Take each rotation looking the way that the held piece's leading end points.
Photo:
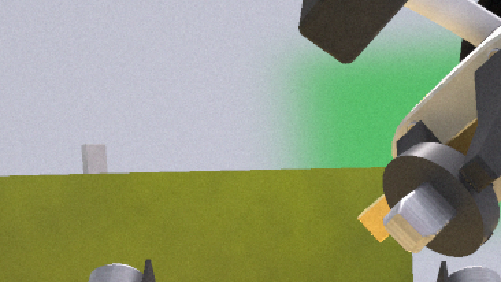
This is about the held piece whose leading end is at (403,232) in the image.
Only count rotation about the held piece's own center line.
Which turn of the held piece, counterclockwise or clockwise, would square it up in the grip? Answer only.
Counterclockwise
